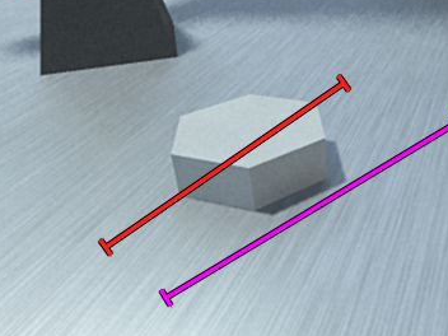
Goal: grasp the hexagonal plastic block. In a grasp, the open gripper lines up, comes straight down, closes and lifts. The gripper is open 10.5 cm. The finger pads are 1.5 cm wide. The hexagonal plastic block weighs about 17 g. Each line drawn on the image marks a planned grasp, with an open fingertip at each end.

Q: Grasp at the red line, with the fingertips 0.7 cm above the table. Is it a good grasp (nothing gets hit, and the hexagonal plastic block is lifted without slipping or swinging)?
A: Yes.
